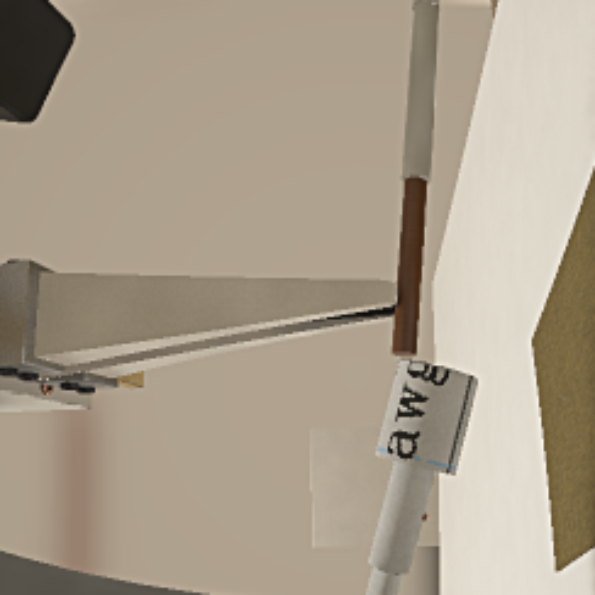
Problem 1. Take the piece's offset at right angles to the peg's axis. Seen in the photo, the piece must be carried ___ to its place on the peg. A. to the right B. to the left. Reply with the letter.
B

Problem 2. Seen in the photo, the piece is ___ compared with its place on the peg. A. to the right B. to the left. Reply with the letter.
A

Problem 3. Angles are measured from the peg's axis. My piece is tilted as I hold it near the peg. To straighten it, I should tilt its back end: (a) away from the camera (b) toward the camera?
b

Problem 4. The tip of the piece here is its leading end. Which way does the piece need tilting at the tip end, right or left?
Left
